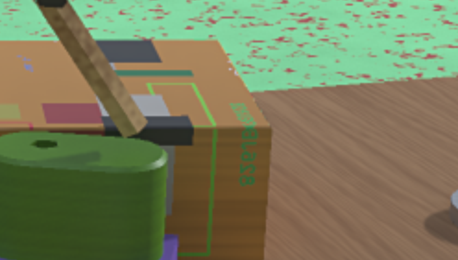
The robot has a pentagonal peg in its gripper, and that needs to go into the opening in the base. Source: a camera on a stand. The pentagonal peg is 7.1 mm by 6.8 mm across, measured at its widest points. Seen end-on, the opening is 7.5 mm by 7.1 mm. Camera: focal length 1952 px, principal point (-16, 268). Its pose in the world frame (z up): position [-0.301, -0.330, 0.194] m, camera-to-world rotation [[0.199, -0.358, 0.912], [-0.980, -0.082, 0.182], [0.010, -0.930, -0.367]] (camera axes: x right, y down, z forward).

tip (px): (135, 128)
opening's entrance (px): (44, 144)
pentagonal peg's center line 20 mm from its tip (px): (93, 65)
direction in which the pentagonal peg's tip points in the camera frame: [0.54, 0.76, 0.36]
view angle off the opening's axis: 72°
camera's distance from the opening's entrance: 49.5 cm
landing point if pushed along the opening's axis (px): (134, 148)
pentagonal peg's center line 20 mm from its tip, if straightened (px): (138, 51)
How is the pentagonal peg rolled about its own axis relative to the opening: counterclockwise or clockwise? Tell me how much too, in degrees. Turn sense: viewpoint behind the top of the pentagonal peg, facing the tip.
Hard to tell from this view: somewhere between 14° counterclockwise and 44° counterclockwise. I'd look again from closer, or from another side.
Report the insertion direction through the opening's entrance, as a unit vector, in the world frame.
[0.00, 0.00, -1.00]
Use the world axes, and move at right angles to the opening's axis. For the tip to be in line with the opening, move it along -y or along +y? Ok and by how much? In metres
+y, 0.0226 m
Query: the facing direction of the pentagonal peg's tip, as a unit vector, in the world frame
[0.16, -0.53, -0.83]
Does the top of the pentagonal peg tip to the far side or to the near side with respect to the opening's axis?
near side
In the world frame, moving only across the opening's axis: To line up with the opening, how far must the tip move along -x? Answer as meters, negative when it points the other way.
0.0018
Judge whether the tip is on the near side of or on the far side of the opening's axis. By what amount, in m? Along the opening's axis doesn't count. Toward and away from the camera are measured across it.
near side, 0.0014 m
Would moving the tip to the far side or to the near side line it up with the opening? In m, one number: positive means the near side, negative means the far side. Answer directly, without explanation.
-0.0014
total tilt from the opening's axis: 34°
